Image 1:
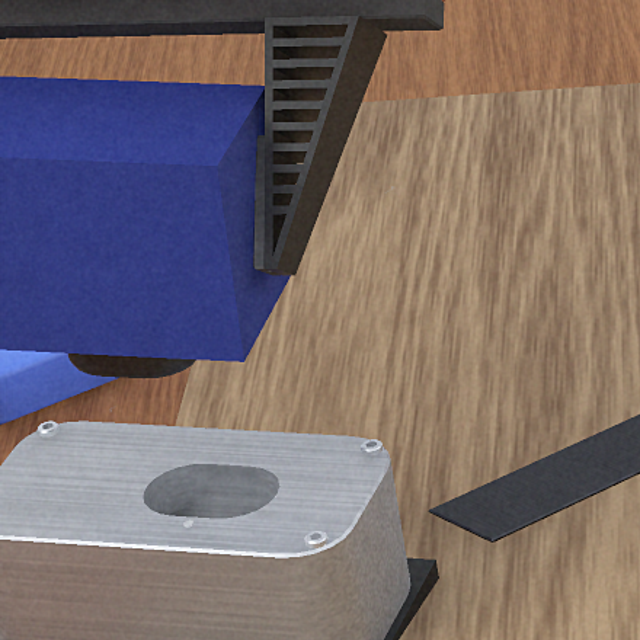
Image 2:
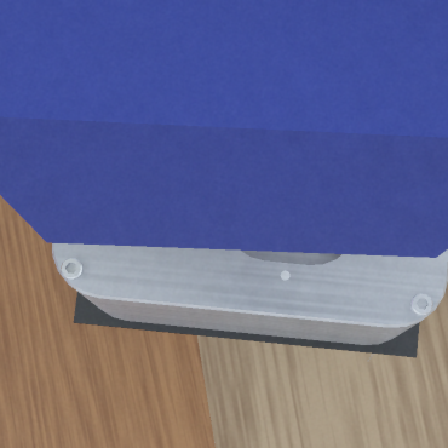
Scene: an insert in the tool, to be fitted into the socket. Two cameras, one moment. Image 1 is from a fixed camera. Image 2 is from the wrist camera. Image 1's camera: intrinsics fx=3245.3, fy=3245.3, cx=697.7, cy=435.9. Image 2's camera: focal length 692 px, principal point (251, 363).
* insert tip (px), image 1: (136, 354)
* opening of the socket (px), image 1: (211, 490)
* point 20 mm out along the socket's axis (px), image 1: (195, 409)
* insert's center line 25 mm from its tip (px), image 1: (119, 247)
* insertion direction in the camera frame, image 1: [0.09, 0.85, 0.52]
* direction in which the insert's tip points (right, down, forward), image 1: [0.04, 0.84, 0.54]
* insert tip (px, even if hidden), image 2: (244, 164)
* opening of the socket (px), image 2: (291, 217)
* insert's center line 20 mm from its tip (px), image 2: (250, 110)
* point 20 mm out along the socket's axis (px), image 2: (297, 184)
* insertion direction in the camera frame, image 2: [0.00, 0.09, 1.00]
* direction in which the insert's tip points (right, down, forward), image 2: [-0.05, 0.08, 1.00]
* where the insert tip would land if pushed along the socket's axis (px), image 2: (246, 224)
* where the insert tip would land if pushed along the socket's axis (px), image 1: (165, 494)
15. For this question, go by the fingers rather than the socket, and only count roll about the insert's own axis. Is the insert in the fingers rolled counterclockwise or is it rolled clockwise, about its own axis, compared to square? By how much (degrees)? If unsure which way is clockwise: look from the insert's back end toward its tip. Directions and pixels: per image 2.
0.0°
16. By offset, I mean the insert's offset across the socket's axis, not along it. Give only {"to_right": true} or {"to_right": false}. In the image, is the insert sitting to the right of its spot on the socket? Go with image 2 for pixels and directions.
{"to_right": false}
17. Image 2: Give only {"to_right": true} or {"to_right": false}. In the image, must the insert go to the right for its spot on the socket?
{"to_right": true}
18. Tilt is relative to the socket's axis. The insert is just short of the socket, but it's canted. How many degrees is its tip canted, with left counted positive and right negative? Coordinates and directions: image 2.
+2.6°
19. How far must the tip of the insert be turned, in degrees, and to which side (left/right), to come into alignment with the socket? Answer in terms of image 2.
2.6 degrees, right
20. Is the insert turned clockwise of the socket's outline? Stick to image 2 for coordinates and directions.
No.
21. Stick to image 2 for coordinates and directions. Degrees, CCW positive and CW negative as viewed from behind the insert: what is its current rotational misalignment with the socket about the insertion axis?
4.3°
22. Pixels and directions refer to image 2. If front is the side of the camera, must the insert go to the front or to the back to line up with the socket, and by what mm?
To the back, 2.3 mm.
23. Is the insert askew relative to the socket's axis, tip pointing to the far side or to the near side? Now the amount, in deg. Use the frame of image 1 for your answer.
1.4° to the far side
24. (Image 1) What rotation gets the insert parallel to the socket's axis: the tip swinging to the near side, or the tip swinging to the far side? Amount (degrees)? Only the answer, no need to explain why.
1.4° to the near side
